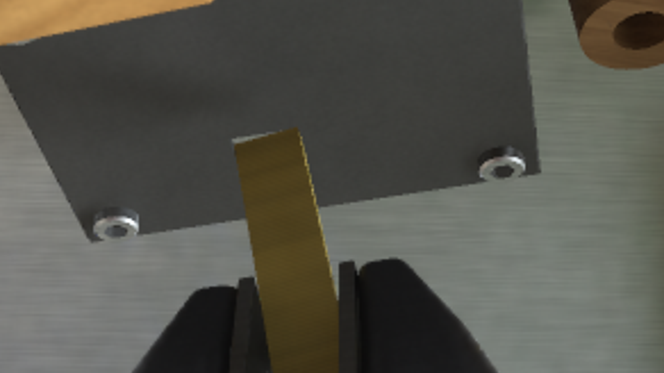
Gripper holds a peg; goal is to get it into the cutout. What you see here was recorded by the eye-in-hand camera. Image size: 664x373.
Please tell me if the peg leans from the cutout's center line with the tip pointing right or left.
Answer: Left
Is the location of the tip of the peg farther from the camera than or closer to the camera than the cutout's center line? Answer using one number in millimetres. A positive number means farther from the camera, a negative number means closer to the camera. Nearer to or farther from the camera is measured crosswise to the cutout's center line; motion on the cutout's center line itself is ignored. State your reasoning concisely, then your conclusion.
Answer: Tip at [268, 144], cutout at [264, 143]
Gap along the axis ≈ 7.3 mm
Pushed straight in, it lands at [266, 97]
Its miss has a component of 45.4 px closer to the camera
Scale that way ≈ 4.41 px/mm
Offset = 45.4 / 4.41 = 10.3 mm
Answer: -10.3
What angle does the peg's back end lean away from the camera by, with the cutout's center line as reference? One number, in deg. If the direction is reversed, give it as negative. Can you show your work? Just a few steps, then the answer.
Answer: If it were straight, the peg would be seen about 56° from end-on
It's seen about 47° from end-on
Its back end leans 56 - 47 = 9° closer to the camera, so its tip points farther from the camera
Answer: -9
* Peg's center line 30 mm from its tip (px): [309, 348]
